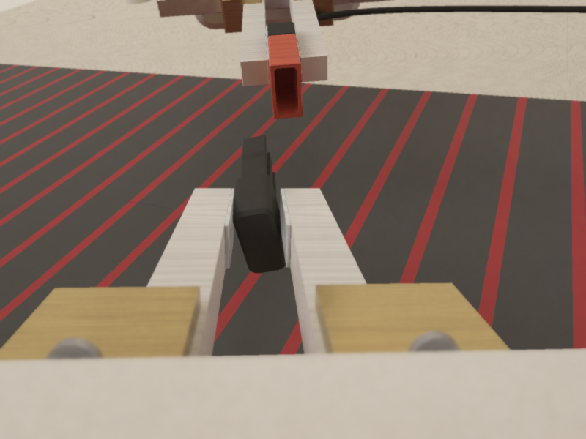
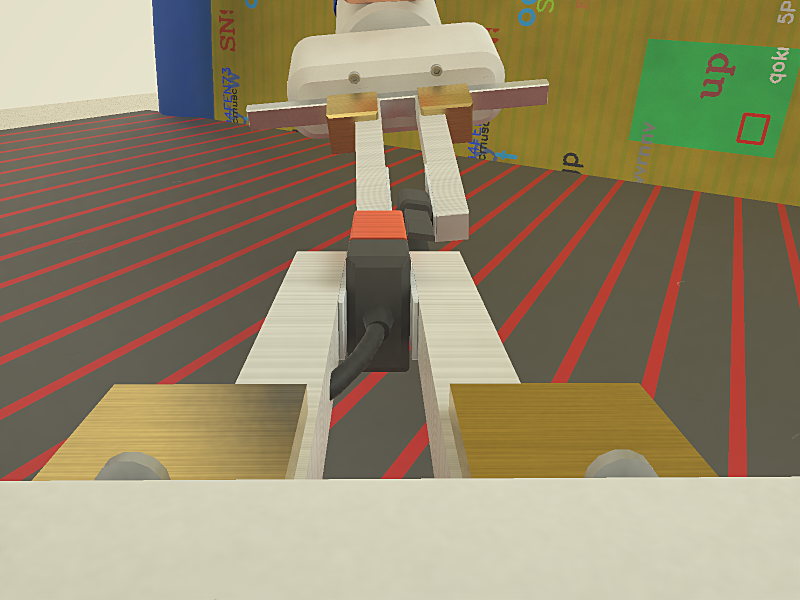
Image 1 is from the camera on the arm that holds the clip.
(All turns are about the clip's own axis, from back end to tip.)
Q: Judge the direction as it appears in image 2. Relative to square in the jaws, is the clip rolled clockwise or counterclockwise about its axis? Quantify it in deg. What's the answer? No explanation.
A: 13° clockwise
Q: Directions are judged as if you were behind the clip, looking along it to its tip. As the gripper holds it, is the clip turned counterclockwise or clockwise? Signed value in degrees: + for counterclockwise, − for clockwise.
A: +13
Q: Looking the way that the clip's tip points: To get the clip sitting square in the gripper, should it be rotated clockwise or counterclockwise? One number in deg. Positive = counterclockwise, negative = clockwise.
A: -13
